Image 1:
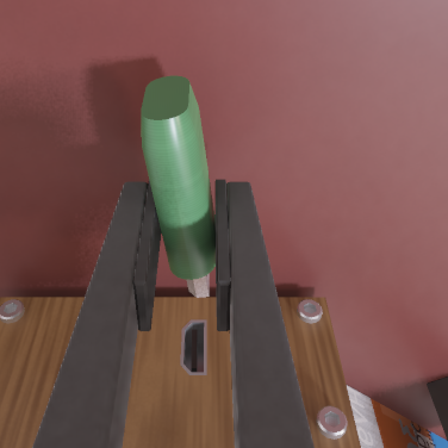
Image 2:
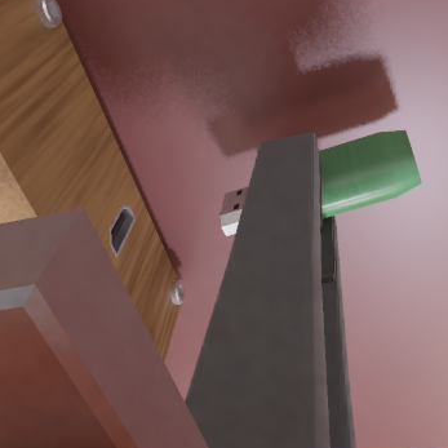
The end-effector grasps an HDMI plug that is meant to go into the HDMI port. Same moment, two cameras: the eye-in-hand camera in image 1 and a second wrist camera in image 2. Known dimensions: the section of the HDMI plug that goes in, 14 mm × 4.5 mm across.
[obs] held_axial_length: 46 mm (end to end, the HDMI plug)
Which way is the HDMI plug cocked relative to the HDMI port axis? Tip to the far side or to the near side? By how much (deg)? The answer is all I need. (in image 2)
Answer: 3° to the far side
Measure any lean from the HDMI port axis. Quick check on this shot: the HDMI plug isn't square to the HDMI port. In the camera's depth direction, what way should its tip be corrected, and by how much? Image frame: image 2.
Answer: Toward the camera, 3°
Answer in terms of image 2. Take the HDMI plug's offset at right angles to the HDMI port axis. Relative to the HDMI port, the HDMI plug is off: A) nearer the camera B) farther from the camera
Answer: B
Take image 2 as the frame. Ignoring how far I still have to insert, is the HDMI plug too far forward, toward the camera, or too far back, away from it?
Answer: It's too far back.
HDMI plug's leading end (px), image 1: [199, 274]
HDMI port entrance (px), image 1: [194, 346]
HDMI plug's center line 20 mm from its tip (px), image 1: [186, 207]
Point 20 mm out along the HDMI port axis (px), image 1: [192, 294]
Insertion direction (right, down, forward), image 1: [0.00, 0.83, 0.56]
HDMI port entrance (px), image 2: [121, 226]
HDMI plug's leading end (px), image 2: [225, 211]
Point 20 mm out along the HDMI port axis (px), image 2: [199, 212]
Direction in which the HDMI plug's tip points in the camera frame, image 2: [-0.94, 0.28, 0.18]
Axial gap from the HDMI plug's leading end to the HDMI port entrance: 25.8 mm
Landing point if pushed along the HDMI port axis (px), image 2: [125, 229]
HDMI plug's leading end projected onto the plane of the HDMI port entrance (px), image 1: [200, 343]
